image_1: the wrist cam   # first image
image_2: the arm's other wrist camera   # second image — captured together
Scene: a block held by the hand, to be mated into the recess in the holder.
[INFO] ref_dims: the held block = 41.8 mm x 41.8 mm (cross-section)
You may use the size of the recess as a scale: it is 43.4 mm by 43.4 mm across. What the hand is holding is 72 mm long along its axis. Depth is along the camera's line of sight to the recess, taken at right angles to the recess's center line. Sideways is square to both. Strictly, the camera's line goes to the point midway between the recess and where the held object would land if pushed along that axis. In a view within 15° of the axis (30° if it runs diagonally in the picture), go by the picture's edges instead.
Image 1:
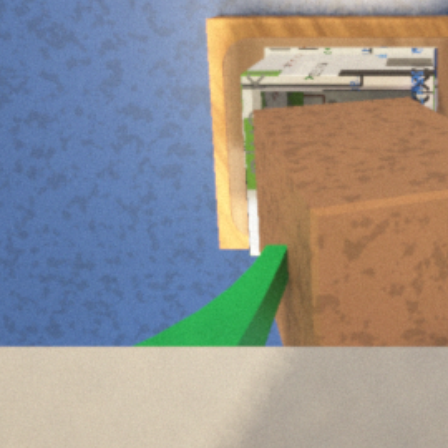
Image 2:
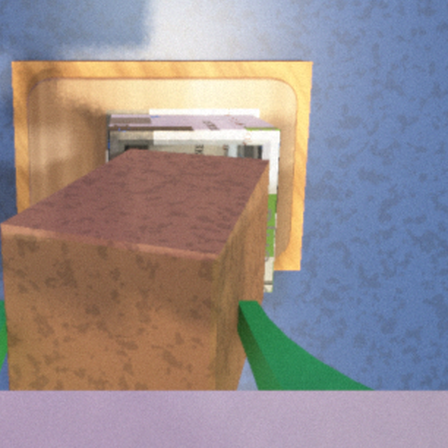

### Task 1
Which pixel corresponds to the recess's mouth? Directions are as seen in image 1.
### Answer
[339, 167]
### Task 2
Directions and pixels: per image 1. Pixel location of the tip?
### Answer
[335, 178]
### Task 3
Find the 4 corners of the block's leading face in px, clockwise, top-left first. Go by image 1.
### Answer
[256, 112], [404, 100], [405, 237], [262, 260]
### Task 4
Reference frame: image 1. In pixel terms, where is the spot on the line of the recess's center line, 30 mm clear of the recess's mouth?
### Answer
[324, 211]
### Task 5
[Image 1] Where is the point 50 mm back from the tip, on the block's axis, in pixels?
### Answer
[397, 257]
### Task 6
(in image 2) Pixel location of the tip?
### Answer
[196, 220]
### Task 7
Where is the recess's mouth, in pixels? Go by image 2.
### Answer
[192, 213]
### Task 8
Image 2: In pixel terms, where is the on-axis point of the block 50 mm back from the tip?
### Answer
[141, 294]
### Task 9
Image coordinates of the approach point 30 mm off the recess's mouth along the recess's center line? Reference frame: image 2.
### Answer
[206, 248]
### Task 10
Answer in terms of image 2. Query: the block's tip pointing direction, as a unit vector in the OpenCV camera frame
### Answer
[0.36, -0.19, 0.91]
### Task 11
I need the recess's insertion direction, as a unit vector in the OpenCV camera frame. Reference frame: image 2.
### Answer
[0.00, -0.18, 0.98]
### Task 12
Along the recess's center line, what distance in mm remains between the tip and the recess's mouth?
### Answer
7.8 mm
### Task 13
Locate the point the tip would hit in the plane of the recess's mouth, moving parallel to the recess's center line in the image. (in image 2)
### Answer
[193, 212]
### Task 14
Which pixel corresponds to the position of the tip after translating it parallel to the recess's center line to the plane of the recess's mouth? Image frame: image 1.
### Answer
[338, 168]
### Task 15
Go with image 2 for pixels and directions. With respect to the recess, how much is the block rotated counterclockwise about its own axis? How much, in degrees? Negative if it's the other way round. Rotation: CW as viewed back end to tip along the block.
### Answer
0
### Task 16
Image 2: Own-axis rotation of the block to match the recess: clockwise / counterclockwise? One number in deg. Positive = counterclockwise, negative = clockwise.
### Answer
0
